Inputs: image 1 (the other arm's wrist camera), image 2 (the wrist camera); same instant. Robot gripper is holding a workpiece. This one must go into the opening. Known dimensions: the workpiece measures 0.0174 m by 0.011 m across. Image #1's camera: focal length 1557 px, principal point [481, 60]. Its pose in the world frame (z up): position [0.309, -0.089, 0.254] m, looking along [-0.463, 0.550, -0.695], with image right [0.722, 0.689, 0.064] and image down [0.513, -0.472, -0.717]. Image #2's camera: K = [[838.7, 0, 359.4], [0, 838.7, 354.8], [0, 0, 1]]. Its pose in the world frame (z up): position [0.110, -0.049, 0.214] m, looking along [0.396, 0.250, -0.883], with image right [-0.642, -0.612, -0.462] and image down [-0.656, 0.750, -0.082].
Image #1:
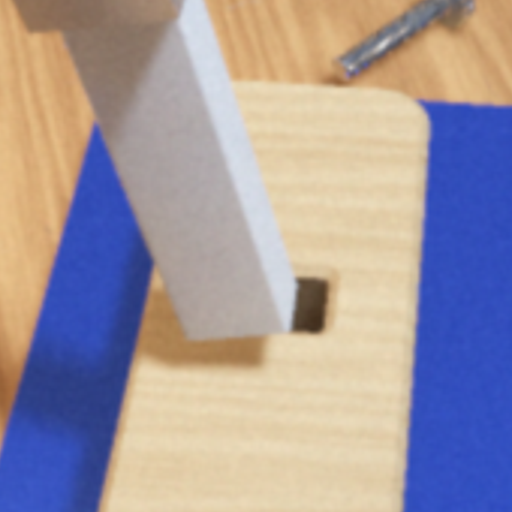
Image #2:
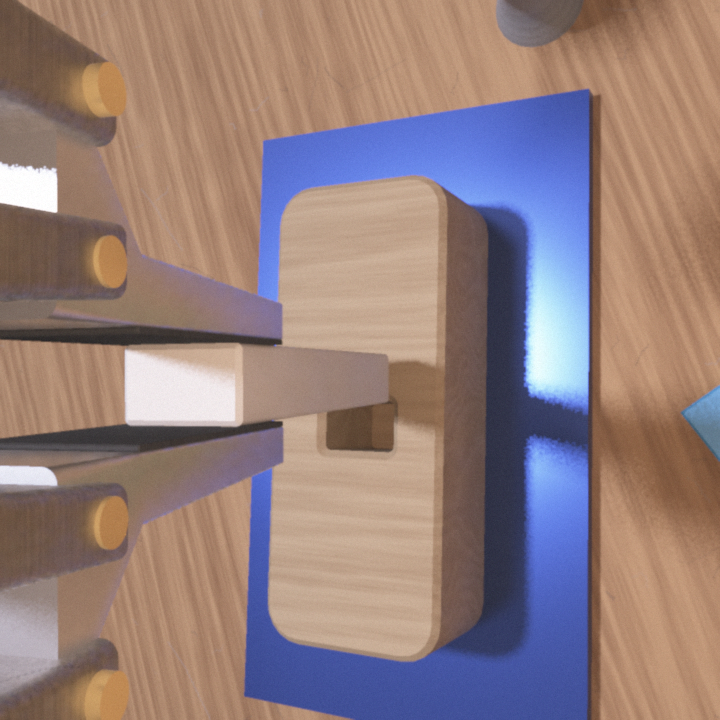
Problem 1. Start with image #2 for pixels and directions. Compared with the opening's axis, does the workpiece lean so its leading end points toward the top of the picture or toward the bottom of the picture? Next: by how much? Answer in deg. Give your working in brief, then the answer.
Leading end at [352, 378]
50 mm back along its center line: [271, 381]
If it were straight, that would be at [218, 362]
The difference has a component of 16.3 px toward the bottom of the picture
At about 5.77 px/mm, that's 16.3 / 5.77 = 2.8 mm
Its tail end leans asin(2.8 / 50) = 3° that way, so its leading end points toward the top of the picture
Answer: Up, 3°
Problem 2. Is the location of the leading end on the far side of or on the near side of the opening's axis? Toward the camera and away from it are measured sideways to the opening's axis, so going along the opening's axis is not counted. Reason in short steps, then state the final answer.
Image #2: leading end at [352, 378], opening at [356, 426]
Image #1: leading end at [242, 314], opening at [274, 296]
Let g be the gap along the axis, d the offset away from image #2's camera, and s the offset downward in image #2
s ≈ -11.0 mm
In image #2 it looks 1.1 mm out along the axis: 0.47 g + 0.88 d + 0.05 s = 1.1
In image #1 it looks -2.4 mm out along the axis: 0.61 g - 0.17 d + 0.78 s = -2.4
Solving: g = 9.3 mm, d = -3.1 mm
Answer: Near side
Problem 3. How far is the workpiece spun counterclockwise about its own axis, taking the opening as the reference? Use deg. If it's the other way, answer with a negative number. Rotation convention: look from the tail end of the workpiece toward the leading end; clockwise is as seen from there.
1
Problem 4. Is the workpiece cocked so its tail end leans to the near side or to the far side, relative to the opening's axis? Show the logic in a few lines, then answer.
If it were straight, the workpiece would be seen about 28° from end-on
It's seen about 16° from end-on
Its tail end leans 28 - 16 = 12° to the near side, so its leading end points to the far side
Answer: Near side
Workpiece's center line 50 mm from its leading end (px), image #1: [158, 85]
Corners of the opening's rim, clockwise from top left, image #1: [225, 266], [330, 272], [323, 328], [215, 321]
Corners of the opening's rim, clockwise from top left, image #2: [323, 400], [391, 401], [390, 452], [322, 449]
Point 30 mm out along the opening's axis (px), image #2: [288, 424]
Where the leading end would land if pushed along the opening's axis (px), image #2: [370, 380]
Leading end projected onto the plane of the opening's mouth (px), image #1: [244, 347]
